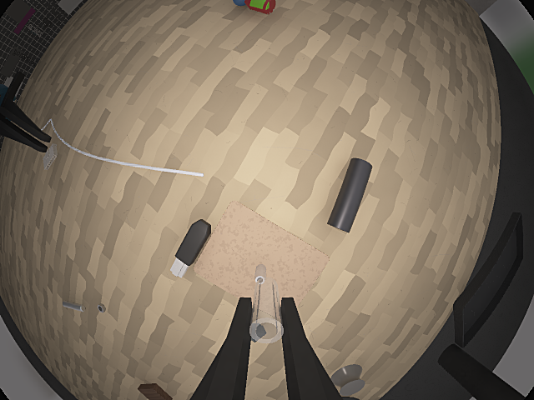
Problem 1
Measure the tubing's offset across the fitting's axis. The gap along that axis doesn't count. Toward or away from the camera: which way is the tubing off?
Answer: Toward the camera

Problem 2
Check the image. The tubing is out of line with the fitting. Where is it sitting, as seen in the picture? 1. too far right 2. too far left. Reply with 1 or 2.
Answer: 1

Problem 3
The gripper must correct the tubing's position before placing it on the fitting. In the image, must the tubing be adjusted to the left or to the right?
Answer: To the left

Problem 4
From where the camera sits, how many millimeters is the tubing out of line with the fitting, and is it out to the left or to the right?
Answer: 4.2 mm, to the right
